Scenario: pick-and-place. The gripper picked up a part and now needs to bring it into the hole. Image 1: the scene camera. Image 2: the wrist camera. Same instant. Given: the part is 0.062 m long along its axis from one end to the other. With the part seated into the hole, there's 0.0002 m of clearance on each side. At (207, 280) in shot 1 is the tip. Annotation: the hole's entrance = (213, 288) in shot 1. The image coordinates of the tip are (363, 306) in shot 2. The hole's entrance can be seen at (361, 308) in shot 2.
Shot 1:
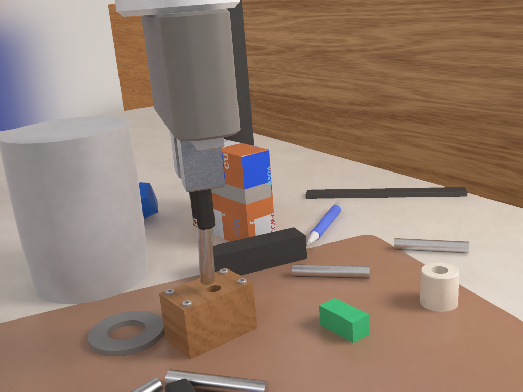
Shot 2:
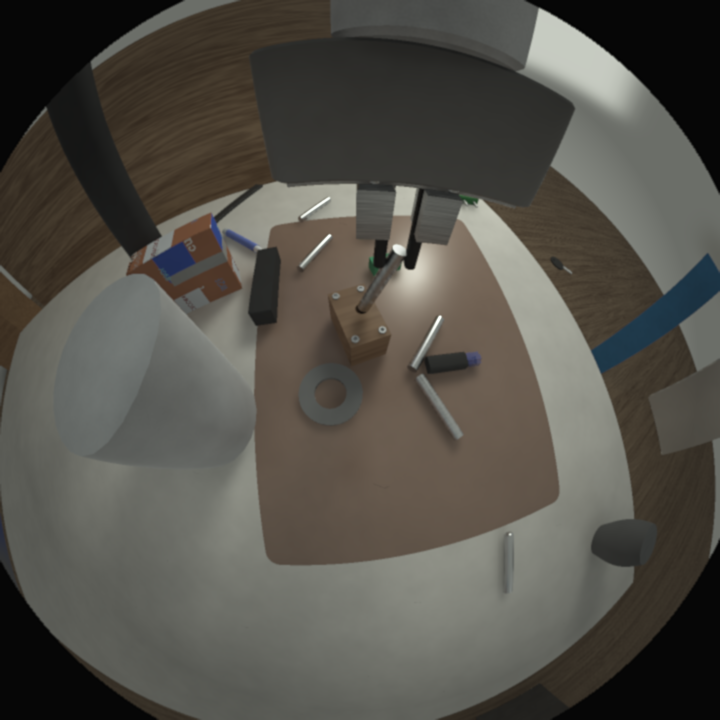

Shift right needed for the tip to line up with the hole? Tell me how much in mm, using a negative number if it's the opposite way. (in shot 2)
-1.5
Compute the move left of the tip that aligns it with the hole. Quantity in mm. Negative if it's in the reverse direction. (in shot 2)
1.5
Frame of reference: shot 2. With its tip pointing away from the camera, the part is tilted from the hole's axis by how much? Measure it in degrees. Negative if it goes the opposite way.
-2
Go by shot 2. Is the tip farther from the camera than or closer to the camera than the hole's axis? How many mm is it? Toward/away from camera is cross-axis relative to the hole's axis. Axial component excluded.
3.7 mm closer
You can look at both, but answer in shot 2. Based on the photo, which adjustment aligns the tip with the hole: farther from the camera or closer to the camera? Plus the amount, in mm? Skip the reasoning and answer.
3.7 mm farther
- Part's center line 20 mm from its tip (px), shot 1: (206, 257)
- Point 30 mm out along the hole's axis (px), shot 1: (208, 247)
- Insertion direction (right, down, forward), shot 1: [0.08, 0.95, 0.32]
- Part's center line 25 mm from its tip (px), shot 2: (376, 287)
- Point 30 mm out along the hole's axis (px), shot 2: (362, 284)
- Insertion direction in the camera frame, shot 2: [-0.01, 0.38, 0.93]
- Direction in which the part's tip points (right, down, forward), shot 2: [-0.32, 0.37, 0.87]
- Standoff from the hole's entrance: 7.7 mm
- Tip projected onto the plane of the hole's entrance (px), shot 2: (363, 312)
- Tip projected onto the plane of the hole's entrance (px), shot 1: (208, 290)
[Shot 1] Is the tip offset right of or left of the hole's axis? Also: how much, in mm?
3.6 mm left
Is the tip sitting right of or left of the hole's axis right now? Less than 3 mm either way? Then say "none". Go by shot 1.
Left
